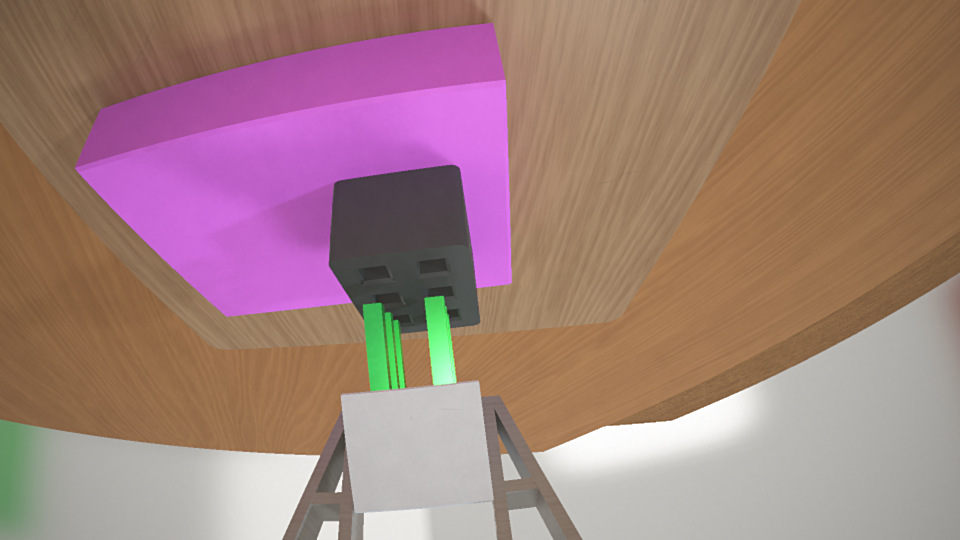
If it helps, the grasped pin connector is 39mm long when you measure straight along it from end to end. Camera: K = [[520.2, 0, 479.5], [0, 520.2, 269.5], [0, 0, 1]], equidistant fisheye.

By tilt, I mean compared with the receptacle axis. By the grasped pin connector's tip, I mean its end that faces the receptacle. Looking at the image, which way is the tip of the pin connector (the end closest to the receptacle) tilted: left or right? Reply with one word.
left
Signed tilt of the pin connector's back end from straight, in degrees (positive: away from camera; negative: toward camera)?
+15°
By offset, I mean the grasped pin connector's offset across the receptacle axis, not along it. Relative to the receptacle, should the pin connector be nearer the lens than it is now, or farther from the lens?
Farther
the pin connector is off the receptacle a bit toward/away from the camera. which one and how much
toward, 2 mm
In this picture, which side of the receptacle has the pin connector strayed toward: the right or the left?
It has strayed toward the left.
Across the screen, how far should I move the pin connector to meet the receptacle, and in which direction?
1 mm to the right
